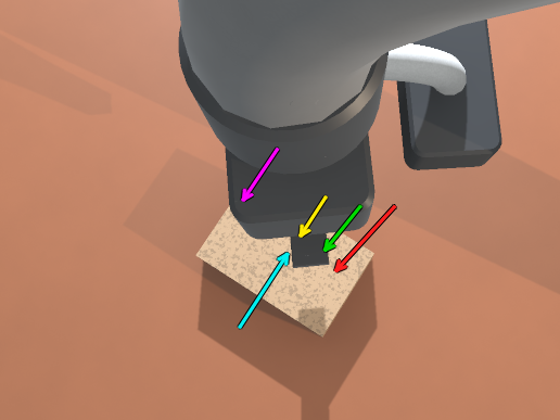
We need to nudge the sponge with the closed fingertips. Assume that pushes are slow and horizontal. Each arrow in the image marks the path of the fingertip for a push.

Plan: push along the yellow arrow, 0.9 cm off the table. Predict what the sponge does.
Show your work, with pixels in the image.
The push goes from (325, 197) to (300, 235).
In the image, it goes mostly down.
The center of mass is at (286, 256).
The push's line passes through the center of mass.
Pushing down, through the center of mass, slides it with almost no turn.
Answer: It slides along with almost no turn.
